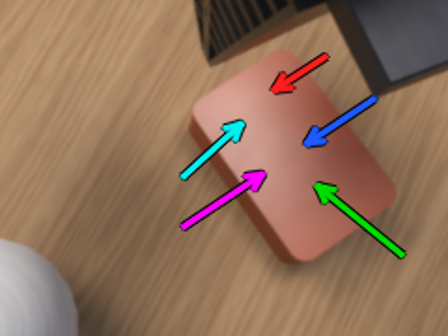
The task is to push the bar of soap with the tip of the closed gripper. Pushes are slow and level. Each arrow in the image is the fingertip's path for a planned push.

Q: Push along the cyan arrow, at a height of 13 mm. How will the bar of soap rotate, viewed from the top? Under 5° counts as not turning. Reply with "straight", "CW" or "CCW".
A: CW
